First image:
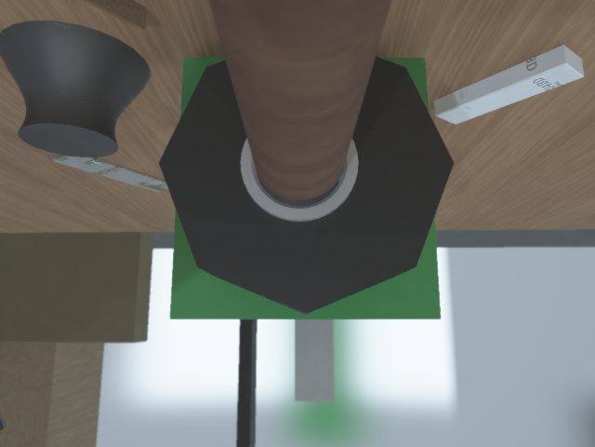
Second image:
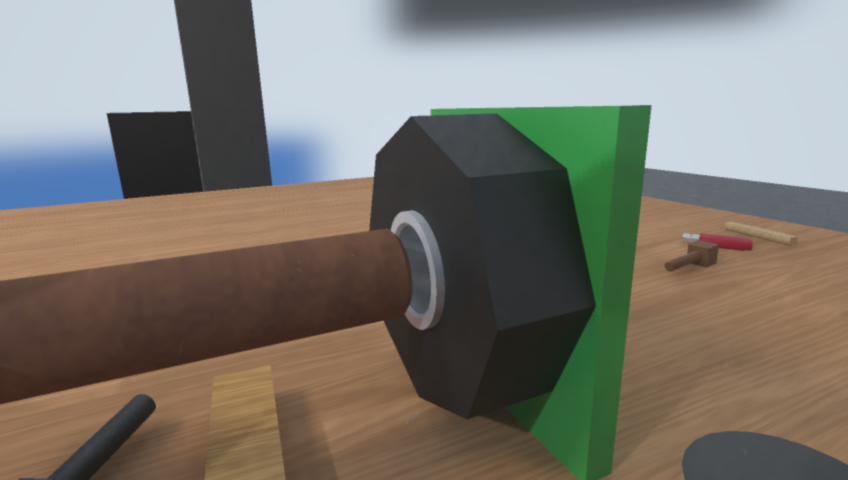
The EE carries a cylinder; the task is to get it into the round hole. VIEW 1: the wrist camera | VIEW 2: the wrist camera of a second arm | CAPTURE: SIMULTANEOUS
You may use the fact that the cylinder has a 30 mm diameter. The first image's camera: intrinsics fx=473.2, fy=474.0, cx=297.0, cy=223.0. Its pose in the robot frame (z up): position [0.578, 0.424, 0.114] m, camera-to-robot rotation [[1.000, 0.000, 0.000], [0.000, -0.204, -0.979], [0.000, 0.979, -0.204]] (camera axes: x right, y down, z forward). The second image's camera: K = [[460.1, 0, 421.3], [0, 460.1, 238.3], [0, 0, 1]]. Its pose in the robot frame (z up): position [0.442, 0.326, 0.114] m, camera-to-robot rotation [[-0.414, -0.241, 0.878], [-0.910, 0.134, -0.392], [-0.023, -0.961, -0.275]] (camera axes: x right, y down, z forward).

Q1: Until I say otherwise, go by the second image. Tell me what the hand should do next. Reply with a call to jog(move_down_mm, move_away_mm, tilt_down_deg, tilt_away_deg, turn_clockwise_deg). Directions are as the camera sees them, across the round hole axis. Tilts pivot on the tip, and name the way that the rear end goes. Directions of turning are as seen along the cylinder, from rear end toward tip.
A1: jog(0.3, 0.2, 0, 0, 0)
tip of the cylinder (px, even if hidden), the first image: (299, 158)
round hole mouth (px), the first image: (299, 161)
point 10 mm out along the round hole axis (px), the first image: (299, 151)
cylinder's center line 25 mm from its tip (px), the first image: (299, 127)
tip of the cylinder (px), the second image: (397, 271)
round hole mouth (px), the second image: (410, 270)
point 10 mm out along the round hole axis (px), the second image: (382, 275)
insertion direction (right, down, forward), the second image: [0.91, -0.13, 0.39]
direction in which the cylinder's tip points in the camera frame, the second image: [0.91, -0.14, 0.39]
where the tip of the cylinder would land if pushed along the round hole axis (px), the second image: (410, 269)
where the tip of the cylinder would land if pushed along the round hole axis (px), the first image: (299, 162)
